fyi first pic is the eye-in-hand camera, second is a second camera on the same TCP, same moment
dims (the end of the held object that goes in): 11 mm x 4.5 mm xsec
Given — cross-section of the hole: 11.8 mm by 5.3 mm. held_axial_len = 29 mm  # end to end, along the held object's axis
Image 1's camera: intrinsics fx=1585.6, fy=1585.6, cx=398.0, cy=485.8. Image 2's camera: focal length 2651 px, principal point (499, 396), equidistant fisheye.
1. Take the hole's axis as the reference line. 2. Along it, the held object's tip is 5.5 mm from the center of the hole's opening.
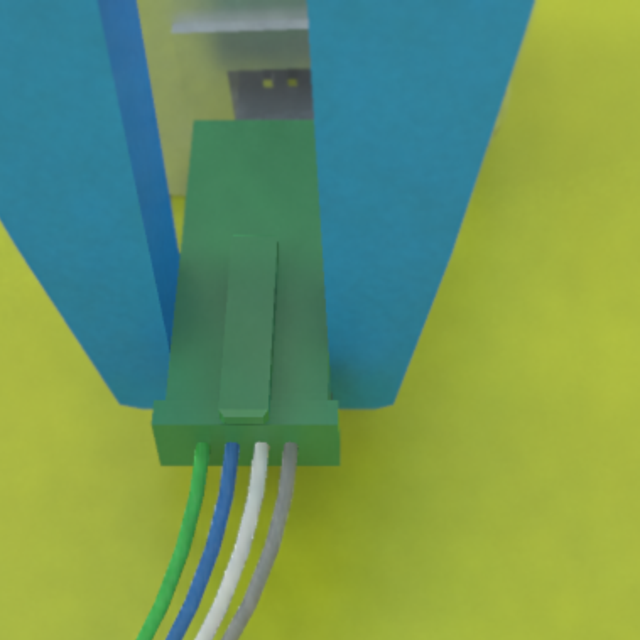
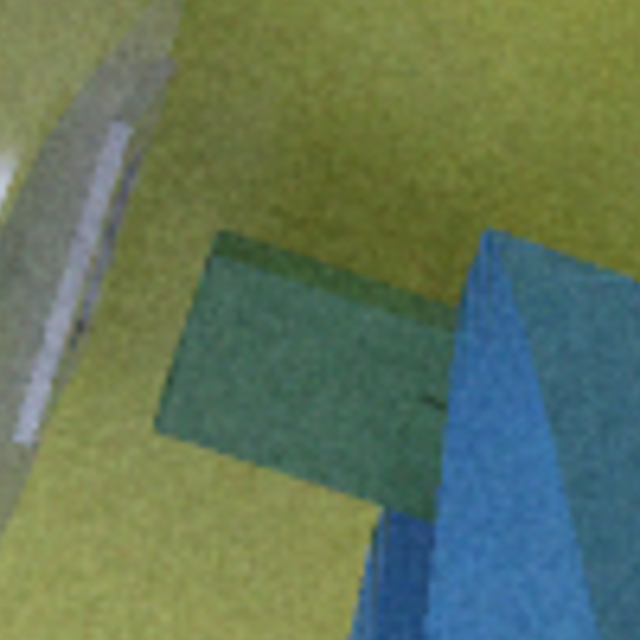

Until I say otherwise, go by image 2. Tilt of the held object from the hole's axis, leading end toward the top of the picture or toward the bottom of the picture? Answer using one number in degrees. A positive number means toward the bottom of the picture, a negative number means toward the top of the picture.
1.4
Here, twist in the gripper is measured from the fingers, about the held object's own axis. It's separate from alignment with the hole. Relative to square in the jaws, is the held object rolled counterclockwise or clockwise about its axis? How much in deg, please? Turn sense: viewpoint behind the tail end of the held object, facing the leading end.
0.0°
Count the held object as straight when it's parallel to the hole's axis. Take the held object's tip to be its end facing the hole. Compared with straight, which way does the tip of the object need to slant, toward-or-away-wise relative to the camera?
Away from the camera
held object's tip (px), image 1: (266, 138)
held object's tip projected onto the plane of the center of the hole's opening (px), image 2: (90, 294)
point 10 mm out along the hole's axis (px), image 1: (298, 180)
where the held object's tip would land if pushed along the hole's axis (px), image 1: (270, 91)
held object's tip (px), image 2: (183, 328)
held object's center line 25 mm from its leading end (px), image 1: (250, 395)
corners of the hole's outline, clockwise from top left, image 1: (226, 70), (375, 65), (378, 117), (235, 122)
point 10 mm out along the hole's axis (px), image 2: (275, 311)
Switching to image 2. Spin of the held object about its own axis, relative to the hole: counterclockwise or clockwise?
clockwise
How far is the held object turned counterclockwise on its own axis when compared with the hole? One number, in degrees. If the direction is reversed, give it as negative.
-2.7
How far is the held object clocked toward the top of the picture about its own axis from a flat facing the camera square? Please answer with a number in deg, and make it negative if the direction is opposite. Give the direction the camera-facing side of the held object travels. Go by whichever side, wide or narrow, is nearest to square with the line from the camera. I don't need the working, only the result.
-21.1
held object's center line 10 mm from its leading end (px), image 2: (354, 385)
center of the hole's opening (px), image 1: (303, 94)
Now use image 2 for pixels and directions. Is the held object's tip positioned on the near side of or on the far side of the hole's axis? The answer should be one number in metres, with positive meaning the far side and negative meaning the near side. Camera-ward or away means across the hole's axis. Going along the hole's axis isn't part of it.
0.001
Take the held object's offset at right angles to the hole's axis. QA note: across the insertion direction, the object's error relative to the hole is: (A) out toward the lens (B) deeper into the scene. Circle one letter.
B
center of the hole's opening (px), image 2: (105, 250)
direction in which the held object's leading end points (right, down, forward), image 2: [-0.94, -0.31, -0.11]
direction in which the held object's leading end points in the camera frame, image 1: [0.00, -0.84, 0.55]
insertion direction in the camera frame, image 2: [-0.94, -0.34, -0.07]
